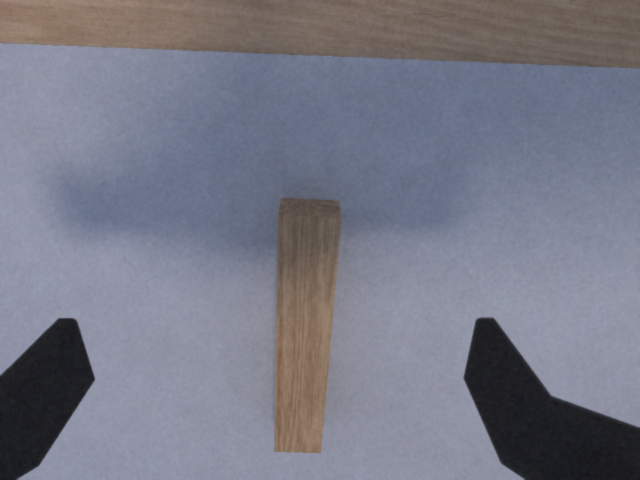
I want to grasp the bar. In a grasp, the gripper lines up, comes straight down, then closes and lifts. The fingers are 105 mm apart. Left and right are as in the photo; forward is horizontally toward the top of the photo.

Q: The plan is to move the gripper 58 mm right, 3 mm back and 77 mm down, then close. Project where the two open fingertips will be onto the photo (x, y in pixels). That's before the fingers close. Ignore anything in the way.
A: (305, 238) and (540, 238)

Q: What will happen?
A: A finger hits the bar on the way in.

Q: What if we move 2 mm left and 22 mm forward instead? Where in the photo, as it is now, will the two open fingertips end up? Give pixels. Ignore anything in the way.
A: (54, 281) and (473, 281)

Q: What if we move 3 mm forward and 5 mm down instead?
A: (92, 331) and (465, 331)

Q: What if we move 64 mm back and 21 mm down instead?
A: (154, 442) and (425, 440)

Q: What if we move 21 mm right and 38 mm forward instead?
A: (137, 221) and (585, 222)

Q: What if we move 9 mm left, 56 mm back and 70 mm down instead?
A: (169, 342) and (385, 341)
